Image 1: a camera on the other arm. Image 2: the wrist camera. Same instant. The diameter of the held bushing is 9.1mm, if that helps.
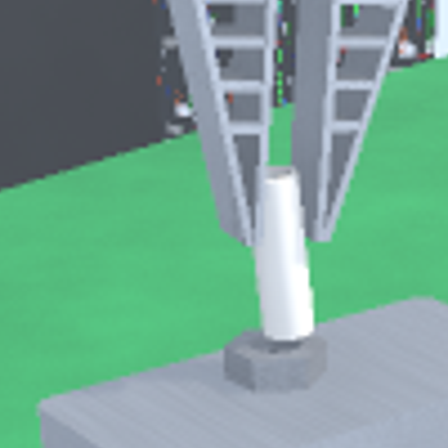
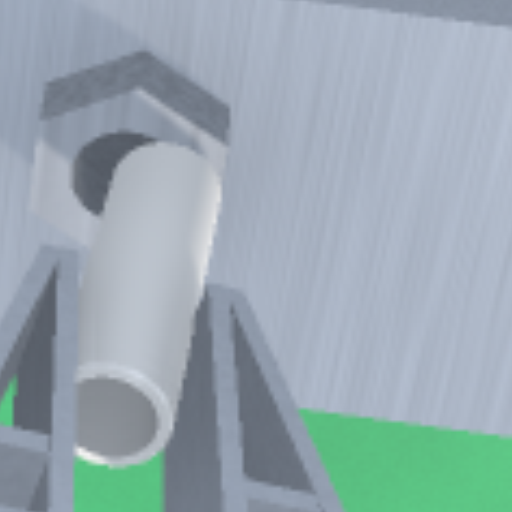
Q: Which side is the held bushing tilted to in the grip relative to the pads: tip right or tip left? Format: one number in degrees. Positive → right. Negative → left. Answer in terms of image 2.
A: 10
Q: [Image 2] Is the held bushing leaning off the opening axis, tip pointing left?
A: no
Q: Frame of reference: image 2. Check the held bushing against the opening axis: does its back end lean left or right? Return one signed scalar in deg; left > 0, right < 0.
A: 5
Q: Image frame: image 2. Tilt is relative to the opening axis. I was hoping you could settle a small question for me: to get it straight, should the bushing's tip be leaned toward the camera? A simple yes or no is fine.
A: Yes
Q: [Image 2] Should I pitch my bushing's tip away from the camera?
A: No.
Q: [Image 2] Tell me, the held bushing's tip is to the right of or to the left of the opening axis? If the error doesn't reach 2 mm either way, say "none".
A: right
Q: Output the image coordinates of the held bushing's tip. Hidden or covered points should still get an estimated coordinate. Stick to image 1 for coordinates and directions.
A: (288, 330)
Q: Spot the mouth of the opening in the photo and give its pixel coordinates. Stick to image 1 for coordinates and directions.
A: (275, 343)
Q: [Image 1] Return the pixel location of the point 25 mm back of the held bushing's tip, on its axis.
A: (273, 197)
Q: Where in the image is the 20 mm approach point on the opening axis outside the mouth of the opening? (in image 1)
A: (272, 235)
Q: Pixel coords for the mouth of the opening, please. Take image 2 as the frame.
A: (127, 178)
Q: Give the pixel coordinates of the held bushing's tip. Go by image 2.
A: (166, 189)
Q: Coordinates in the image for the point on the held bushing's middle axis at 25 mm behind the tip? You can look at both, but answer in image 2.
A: (118, 379)
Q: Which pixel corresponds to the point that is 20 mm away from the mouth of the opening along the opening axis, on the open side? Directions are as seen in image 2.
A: (107, 332)
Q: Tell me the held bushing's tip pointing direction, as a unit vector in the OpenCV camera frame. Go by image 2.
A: [0.16, -0.42, 0.89]
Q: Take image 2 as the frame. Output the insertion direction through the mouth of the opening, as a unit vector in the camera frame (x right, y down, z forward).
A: [0.08, -0.45, 0.89]
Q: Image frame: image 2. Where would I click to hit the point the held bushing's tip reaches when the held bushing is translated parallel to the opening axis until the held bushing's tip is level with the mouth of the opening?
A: (167, 179)
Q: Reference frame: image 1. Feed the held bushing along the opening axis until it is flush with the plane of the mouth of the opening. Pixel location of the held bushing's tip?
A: (289, 338)
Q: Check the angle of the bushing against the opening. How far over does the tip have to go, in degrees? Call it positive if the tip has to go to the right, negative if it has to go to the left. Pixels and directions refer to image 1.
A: -5°
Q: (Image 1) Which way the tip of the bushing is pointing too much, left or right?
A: It points too much to the right.
